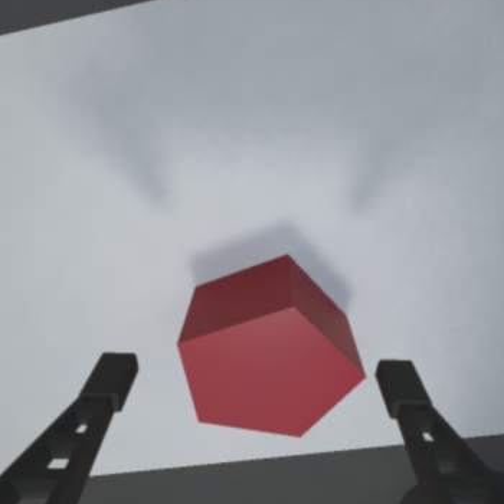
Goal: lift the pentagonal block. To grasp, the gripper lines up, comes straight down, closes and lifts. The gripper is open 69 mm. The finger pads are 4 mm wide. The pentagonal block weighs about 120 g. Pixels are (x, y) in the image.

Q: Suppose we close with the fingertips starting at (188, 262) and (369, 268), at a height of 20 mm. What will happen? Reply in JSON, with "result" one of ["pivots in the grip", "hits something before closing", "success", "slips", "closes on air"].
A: {"result": "closes on air"}
